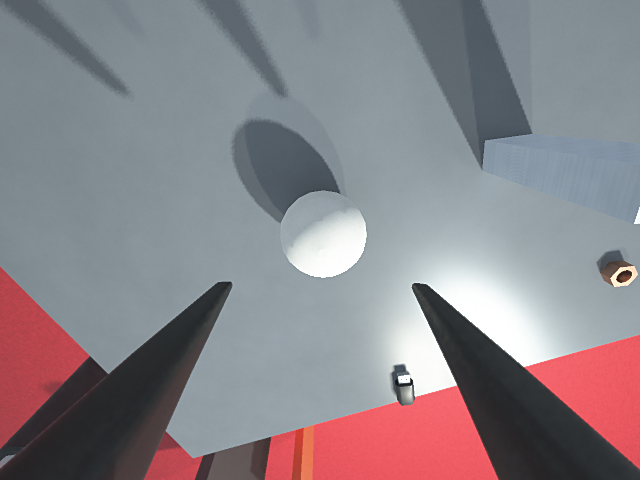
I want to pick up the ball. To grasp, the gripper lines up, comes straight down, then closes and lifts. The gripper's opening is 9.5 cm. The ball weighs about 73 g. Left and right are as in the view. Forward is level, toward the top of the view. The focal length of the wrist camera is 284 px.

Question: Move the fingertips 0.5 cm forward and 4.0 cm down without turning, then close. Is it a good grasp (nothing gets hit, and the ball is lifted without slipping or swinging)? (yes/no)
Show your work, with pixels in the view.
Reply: Open fingertips: [248, 244] and [394, 246]
Their height above the table: 5.2 cm
Way in: clear.
The fingers overlap it by 0.9 cm from their tips.
They meet a corner or a slope.
That's too steep for friction to hold.
Answer: no

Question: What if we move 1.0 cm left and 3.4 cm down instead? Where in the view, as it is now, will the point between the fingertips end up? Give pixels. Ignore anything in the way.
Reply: [306, 256]

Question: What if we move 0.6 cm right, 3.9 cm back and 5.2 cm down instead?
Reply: [329, 291]

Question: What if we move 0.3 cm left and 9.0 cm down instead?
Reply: [318, 225]

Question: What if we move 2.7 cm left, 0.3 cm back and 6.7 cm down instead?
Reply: [286, 239]

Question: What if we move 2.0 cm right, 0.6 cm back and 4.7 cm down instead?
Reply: [351, 256]

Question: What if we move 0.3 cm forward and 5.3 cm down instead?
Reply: [322, 239]

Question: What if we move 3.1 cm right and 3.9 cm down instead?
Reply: [369, 252]

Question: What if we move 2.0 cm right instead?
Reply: [359, 285]
